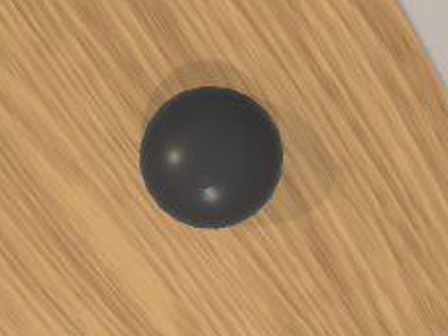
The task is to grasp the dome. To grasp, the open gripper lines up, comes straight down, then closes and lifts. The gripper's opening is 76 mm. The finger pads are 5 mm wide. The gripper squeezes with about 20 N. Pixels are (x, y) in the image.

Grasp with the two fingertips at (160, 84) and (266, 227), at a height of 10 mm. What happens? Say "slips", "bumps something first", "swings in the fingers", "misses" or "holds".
holds
